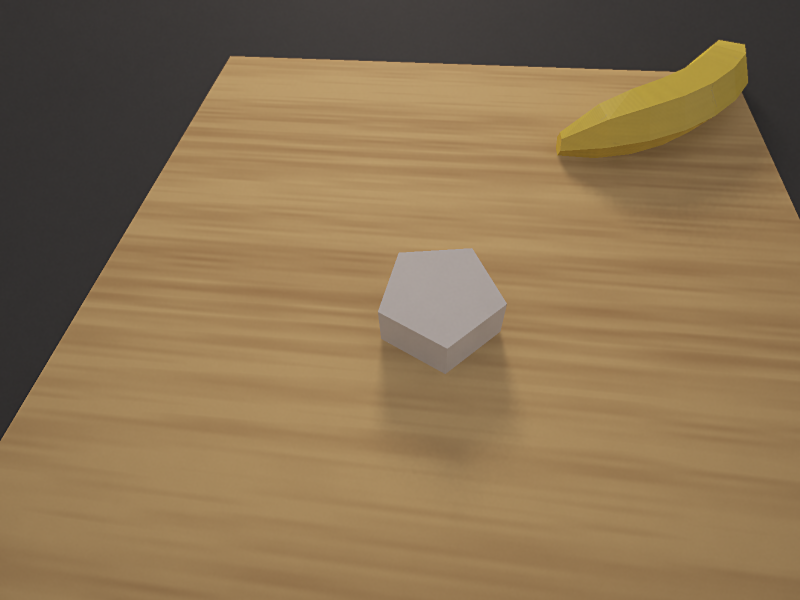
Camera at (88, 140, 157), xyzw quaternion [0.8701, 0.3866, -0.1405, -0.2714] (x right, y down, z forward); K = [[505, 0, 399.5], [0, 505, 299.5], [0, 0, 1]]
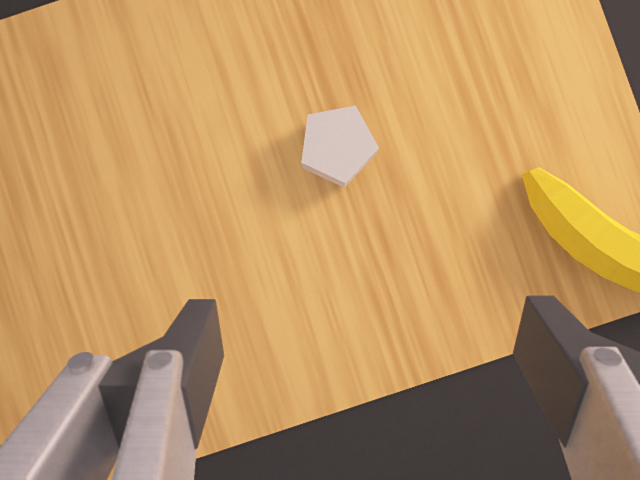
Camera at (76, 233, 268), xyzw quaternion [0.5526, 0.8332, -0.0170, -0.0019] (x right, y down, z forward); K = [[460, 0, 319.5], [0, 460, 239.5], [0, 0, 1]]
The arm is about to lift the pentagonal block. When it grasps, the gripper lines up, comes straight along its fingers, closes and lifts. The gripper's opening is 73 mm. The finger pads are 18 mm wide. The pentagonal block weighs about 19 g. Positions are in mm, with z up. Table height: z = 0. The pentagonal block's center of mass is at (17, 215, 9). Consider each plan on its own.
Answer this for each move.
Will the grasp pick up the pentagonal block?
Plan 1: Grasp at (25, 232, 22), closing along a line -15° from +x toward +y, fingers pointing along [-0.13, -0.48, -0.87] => No.
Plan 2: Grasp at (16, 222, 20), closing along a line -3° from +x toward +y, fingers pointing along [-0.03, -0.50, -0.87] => No.
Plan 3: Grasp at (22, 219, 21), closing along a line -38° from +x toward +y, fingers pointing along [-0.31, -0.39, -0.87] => No.
